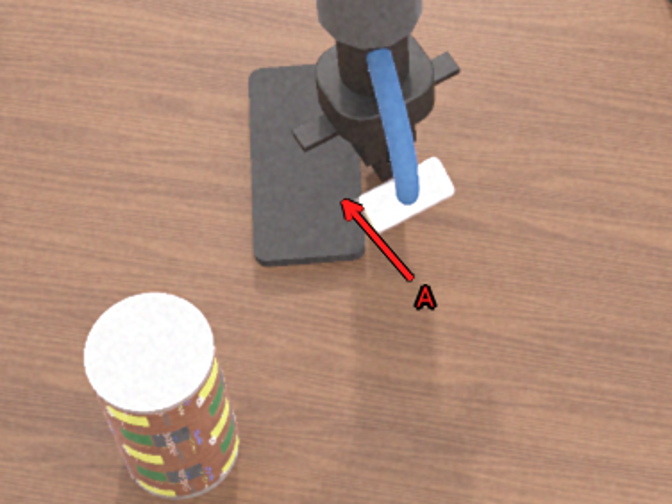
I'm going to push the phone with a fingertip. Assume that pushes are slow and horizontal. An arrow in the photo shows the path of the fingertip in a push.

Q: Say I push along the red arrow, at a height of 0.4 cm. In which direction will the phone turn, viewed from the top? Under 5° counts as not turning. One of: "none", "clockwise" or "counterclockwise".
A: clockwise
